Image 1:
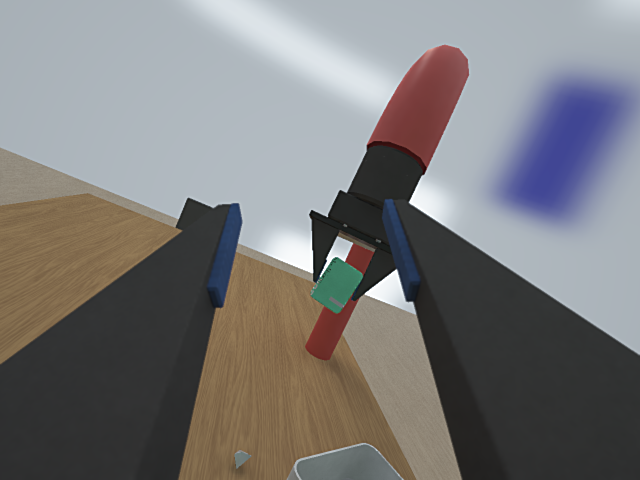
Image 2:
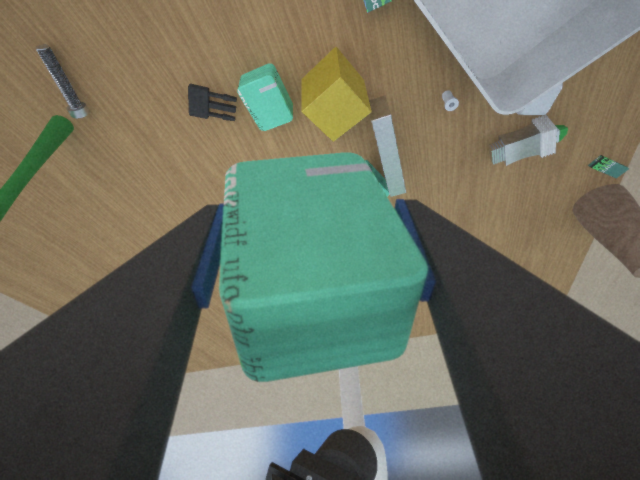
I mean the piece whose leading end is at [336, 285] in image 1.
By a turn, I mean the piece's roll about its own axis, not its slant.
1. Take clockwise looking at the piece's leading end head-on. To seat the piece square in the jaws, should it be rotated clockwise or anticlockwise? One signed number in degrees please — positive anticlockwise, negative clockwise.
8

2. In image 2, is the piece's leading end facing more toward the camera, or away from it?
Away

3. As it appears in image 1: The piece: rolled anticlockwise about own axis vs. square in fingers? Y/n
No

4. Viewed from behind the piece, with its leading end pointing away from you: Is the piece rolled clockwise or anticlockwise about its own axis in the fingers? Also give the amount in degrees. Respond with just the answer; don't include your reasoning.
Anticlockwise, 8 deg

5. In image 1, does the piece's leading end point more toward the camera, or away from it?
Toward
